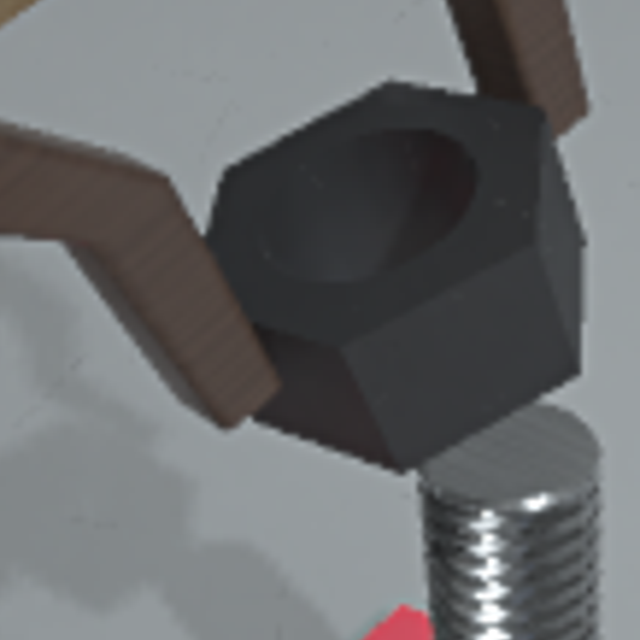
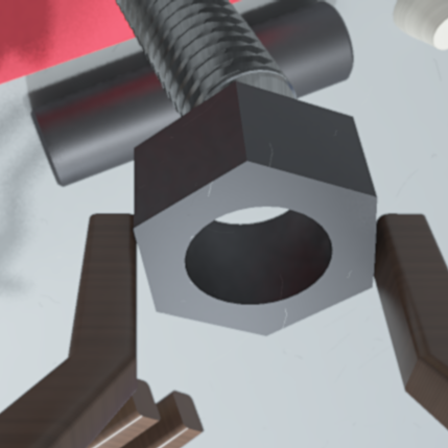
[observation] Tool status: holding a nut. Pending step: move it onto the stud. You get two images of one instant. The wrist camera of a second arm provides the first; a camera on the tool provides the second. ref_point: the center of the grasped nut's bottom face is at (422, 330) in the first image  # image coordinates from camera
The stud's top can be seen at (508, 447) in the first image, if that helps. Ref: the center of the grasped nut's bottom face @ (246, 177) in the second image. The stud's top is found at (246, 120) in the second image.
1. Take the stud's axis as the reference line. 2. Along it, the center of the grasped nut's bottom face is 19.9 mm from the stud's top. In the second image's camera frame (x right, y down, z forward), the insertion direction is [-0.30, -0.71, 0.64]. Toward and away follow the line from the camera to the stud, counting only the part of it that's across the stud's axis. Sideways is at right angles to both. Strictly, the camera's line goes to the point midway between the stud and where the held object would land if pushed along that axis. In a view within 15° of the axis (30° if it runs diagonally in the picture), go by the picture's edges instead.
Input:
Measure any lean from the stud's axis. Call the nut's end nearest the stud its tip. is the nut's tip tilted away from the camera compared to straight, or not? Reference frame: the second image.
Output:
yes
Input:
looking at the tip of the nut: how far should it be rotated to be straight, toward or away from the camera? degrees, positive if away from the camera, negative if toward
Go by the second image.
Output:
-9°
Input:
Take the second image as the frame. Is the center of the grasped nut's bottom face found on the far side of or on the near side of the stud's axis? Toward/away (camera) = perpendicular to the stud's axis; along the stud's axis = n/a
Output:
near side
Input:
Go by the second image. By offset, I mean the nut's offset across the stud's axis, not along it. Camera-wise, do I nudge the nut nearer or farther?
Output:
farther
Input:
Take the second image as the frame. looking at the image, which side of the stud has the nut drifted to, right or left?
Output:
left
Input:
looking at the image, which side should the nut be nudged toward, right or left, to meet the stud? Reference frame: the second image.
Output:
right
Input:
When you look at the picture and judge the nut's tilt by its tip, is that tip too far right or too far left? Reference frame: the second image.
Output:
The tip is too far right.
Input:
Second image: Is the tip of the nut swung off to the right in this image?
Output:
Yes.
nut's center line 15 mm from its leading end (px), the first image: (382, 237)
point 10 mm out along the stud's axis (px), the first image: (506, 382)
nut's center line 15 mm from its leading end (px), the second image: (254, 235)
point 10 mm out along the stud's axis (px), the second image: (266, 151)
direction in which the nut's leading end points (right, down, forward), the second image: [0.00, -0.73, 0.68]
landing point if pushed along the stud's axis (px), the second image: (207, 112)
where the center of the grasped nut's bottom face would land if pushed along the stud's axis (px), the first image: (432, 465)
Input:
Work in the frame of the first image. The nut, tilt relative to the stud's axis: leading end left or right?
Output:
right
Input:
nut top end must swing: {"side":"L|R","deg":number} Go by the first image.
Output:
{"side":"R","deg":14}
